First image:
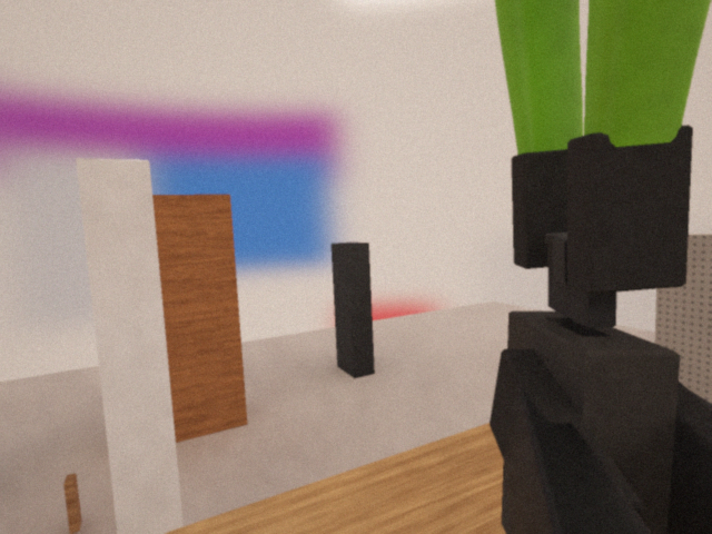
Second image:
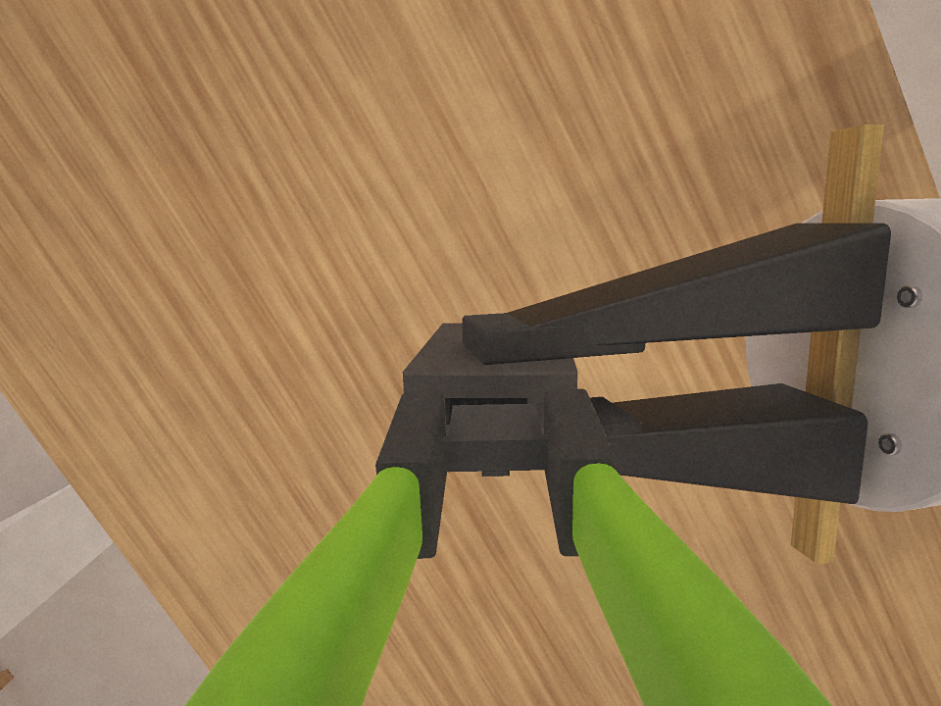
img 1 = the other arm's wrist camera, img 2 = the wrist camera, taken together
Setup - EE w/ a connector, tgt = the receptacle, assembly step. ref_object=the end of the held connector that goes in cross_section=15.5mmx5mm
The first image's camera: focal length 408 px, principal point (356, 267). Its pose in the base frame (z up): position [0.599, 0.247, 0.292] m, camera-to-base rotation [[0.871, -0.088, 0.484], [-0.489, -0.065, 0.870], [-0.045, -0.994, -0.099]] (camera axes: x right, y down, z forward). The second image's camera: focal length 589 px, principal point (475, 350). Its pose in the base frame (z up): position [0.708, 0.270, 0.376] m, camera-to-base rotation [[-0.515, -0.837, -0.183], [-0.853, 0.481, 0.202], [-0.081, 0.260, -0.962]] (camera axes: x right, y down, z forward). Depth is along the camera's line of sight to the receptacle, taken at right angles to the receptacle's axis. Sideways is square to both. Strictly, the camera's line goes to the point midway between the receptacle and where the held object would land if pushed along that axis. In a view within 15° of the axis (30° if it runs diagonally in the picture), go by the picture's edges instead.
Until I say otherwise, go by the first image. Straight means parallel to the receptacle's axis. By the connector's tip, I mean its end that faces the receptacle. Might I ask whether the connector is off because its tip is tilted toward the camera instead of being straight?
No
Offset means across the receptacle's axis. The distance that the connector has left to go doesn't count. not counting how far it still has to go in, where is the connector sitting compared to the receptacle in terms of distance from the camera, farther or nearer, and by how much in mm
nearer, 2 mm
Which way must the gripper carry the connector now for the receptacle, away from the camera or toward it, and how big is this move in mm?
Away from the camera, 2 mm.
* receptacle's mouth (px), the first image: (574, 326)
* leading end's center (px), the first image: (578, 316)
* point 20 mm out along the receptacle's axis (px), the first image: (579, 227)
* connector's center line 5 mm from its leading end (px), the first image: (578, 292)
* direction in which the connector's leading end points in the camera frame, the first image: [0.08, 0.98, 0.16]
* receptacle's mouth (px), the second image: (486, 411)
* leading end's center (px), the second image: (494, 416)
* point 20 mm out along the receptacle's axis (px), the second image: (477, 451)
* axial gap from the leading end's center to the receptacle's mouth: 2 mm
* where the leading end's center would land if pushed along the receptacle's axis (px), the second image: (495, 412)
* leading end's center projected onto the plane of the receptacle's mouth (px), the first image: (578, 328)
